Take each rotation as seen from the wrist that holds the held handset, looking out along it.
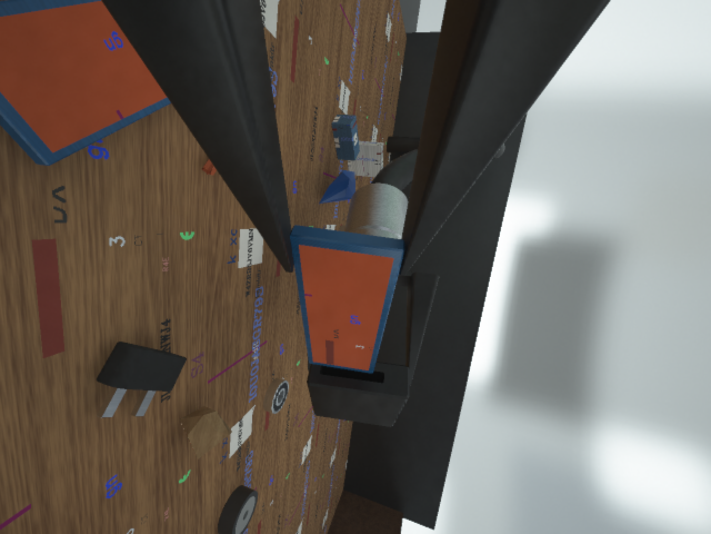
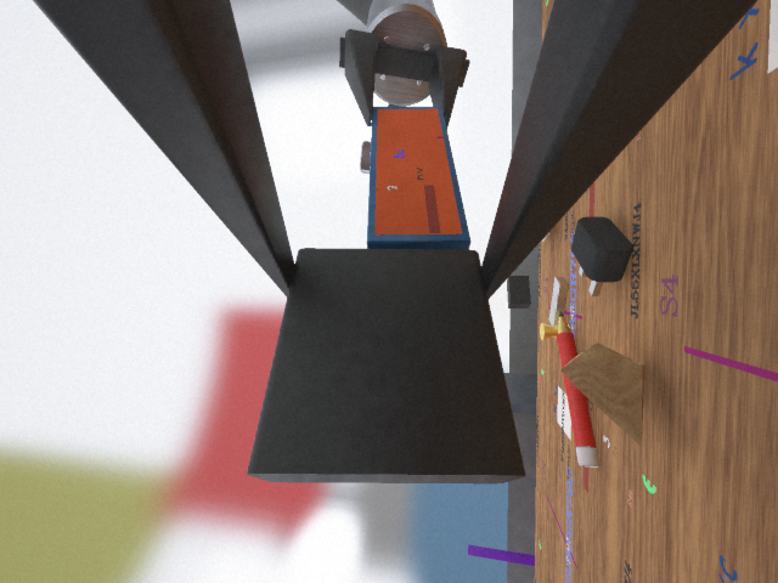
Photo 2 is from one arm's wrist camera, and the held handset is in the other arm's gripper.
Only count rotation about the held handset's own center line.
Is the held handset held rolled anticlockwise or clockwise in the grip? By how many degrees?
8 degrees clockwise
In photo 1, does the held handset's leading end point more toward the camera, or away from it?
Away
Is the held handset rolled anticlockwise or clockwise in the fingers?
Clockwise
